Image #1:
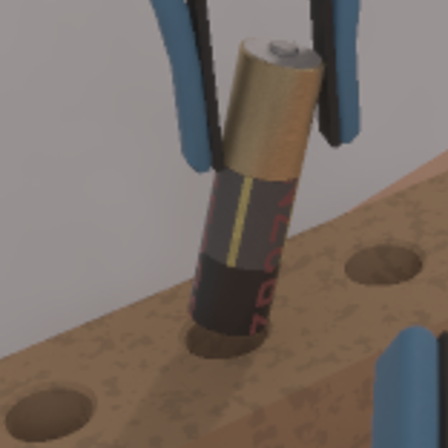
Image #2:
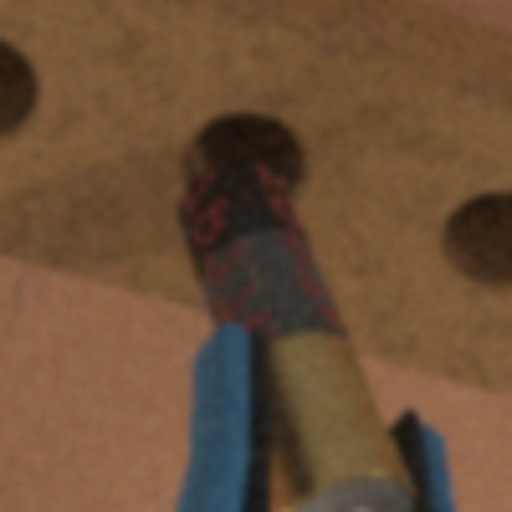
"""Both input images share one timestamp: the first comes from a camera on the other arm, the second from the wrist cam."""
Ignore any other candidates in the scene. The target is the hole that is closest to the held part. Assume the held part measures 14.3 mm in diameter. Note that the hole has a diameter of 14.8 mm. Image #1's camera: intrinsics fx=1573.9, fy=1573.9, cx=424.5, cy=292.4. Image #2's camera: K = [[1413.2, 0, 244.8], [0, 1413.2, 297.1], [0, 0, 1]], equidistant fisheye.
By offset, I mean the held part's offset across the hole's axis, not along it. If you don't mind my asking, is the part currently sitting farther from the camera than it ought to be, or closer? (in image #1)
closer
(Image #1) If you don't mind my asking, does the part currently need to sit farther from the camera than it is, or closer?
farther
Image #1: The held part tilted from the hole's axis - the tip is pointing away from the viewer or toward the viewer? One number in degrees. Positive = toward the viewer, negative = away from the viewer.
4
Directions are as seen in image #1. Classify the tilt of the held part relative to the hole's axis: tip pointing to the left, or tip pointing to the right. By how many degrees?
18° left
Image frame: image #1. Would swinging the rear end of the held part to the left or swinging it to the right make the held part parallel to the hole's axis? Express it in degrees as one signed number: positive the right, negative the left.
-18
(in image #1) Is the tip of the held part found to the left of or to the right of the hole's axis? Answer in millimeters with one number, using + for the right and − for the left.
1
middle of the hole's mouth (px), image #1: [225, 331]
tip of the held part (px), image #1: [227, 317]
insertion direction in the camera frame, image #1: [0.05, 0.83, 0.56]
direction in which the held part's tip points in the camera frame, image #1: [-0.23, 0.87, 0.43]
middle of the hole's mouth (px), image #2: [244, 167]
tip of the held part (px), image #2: [232, 205]
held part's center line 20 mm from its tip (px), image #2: [273, 315]
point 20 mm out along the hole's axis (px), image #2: [240, 254]
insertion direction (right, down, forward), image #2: [0.03, -0.58, 0.82]
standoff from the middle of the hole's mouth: 5 mm
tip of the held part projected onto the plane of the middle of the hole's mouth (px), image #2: [233, 184]
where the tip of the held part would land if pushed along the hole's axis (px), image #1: [231, 340]
